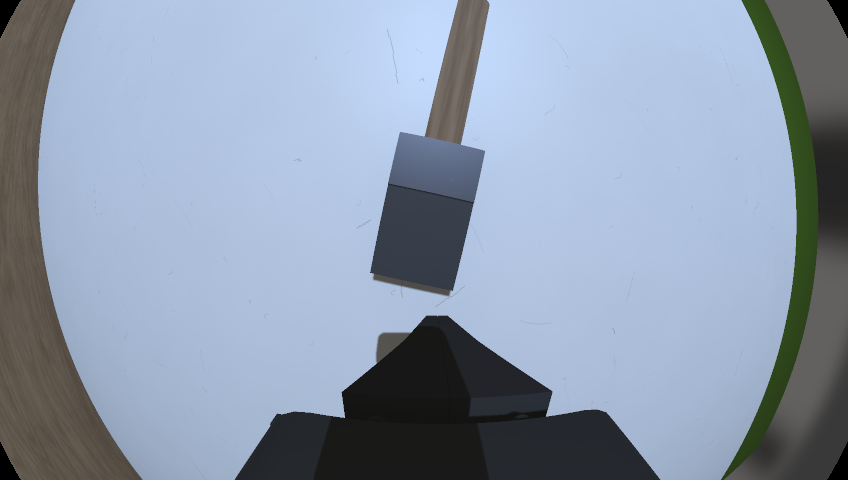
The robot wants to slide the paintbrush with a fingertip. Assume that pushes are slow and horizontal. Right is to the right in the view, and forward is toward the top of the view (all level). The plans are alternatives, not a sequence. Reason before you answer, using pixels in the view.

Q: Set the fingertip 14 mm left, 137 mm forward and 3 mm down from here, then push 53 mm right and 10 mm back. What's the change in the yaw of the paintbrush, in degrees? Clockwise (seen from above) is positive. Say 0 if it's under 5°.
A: Center of mass: [441, 147]
Path: [410, 66] to [509, 86]
Looking along the push, its line passes 43 mm left of the center of mass.
Pushing on the left turns it clockwise.
Answer: 29

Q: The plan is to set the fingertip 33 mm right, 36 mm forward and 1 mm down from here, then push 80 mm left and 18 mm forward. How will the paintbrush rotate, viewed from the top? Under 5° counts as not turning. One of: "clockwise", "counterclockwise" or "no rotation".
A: Center of mass: [441, 147]
Path: [501, 255] to [344, 220]
Looking along the push, its line passes 46 mm left of the center of mass.
Pushing on the left turns it clockwise.
Answer: clockwise

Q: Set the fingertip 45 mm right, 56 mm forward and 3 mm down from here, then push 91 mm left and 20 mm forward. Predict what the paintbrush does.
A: Center of mass: [441, 147]
Path: [523, 216] to [348, 177]
Looking along the push, its line passes 24 mm left of the center of mass.
Pushing on the left turns it clockwise.
Answer: It slides, and turns clockwise by about 40° (seen from above).

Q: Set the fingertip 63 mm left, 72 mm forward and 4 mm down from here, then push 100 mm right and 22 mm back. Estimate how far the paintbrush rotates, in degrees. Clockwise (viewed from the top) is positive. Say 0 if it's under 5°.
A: Center of mass: [441, 147]
Path: [318, 186] to [509, 227]
Looking along the push, its line passes 32 mm right of the center of mass.
Pushing on the right turns it counterclockwise.
Answer: -41

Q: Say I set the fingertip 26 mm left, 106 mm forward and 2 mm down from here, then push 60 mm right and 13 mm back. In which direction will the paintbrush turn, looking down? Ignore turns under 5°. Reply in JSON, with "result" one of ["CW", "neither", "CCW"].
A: Center of mass: [441, 147]
Path: [386, 118] to [502, 144]
Looking along the push, its line passes 9 mm left of the center of mass.
Pushing on the left turns it clockwise.
Answer: {"result": "CW"}
